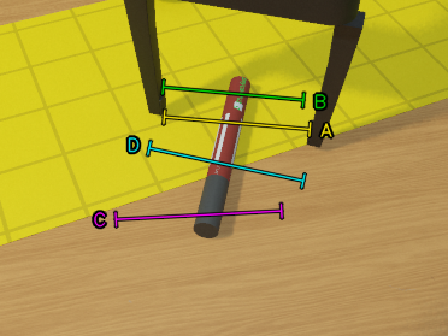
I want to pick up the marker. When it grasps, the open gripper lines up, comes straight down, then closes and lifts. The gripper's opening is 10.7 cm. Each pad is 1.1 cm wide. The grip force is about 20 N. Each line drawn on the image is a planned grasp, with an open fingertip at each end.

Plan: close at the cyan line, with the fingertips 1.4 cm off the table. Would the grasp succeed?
No.
